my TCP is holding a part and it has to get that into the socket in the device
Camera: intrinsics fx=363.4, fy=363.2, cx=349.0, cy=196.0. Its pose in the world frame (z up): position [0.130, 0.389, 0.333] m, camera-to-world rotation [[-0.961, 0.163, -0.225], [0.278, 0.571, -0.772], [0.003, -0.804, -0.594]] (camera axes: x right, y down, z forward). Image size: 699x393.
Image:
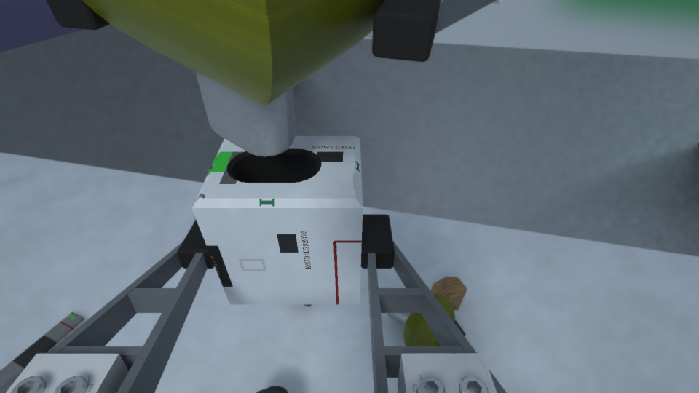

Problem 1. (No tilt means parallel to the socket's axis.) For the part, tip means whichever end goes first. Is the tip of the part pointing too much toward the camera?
No

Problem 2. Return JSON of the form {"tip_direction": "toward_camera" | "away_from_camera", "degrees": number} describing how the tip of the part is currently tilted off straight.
{"tip_direction": "away_from_camera", "degrees": 9}

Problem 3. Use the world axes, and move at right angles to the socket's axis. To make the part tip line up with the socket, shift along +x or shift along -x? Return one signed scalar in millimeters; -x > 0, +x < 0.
4

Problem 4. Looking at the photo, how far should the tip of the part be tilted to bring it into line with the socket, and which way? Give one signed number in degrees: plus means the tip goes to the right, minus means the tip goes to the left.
2°

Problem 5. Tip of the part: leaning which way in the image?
Left

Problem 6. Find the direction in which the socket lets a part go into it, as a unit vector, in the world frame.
[-0.03, -0.08, -1.00]

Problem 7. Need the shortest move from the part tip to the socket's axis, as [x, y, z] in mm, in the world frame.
[-4.1, 0.0, 0.1]

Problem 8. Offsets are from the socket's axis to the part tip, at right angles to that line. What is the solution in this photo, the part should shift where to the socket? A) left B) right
B

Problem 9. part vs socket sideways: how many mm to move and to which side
4 mm, right

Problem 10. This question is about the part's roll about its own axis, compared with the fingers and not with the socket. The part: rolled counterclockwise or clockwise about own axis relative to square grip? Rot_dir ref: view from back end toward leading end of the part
clockwise

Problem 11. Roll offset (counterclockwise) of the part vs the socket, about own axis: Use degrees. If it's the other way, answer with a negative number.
-34

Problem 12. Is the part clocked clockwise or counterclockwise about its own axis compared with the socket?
clockwise

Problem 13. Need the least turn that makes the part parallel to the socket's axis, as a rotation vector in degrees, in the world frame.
[9, 2, 0]

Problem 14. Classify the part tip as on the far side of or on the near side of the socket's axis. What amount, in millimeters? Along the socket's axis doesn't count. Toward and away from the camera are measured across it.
0 mm
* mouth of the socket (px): (274, 164)
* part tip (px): (252, 130)
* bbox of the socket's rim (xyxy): [230, 150, 317, 180]
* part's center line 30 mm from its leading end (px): (233, 12)
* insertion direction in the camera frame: [0.00, 0.75, 0.66]
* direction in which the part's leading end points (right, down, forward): [-0.08, 0.64, 0.76]
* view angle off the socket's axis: 54°
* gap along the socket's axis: 12 mm
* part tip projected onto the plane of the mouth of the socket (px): (260, 167)
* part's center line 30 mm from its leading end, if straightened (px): (226, 4)
